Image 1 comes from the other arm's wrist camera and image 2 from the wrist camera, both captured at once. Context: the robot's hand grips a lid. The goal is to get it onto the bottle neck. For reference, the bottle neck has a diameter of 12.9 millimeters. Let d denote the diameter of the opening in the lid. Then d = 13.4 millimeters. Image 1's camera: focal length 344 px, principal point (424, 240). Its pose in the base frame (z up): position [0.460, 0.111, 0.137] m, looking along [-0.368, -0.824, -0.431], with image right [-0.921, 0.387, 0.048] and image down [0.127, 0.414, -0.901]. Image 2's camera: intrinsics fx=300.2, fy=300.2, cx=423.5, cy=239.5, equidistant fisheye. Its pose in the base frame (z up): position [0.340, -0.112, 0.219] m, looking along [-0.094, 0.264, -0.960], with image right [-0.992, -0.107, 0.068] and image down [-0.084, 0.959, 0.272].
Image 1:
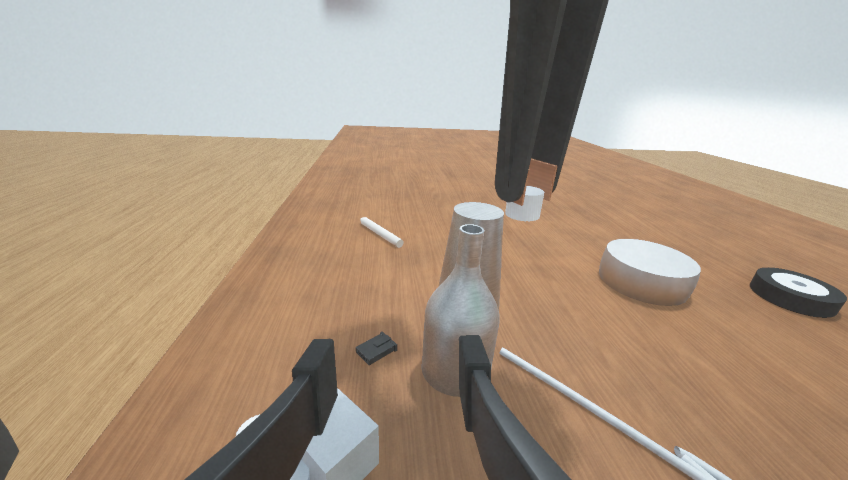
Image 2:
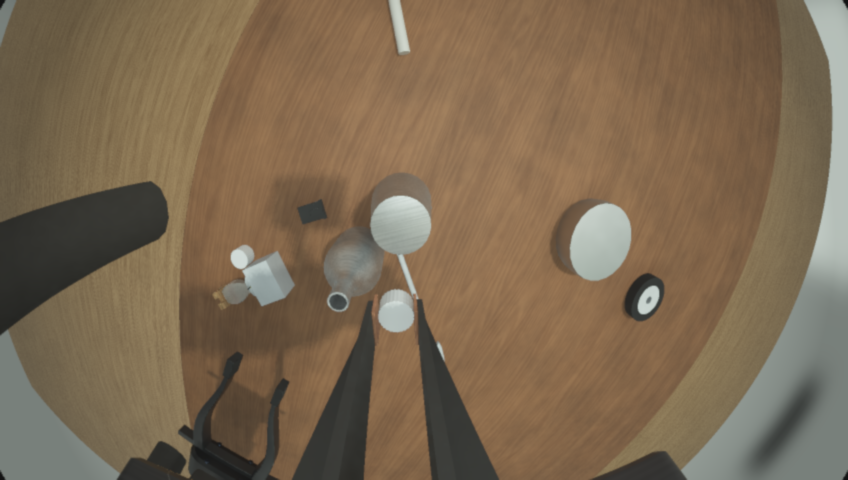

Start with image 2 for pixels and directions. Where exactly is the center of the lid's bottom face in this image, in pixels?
(396, 304)
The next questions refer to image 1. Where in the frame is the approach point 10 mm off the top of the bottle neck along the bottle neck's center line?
(474, 210)
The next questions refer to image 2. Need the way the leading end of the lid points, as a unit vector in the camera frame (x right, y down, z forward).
[-0.06, -0.26, 0.96]
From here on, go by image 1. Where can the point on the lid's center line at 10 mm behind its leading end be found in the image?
(525, 197)
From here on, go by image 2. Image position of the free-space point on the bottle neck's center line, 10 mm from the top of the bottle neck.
(334, 310)
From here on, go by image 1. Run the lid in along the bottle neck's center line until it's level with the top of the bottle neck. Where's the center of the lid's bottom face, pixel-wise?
(521, 219)
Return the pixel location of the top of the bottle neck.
(472, 229)
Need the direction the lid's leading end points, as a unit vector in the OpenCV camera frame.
[-0.03, 0.91, 0.42]
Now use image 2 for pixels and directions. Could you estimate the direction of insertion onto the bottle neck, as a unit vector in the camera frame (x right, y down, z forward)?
[-0.07, -0.27, 0.96]
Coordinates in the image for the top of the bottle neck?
(337, 302)
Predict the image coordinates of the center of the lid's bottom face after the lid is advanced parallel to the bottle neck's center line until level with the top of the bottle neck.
(396, 302)
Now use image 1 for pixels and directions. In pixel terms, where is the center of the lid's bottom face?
(522, 215)
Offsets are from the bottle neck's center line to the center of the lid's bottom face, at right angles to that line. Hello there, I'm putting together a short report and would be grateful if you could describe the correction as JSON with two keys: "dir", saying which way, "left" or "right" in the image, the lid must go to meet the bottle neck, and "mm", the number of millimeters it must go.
{"dir": "left", "mm": 25}
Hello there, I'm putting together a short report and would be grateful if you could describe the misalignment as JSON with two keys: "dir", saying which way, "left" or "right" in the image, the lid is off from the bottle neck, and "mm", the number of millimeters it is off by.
{"dir": "right", "mm": 25}
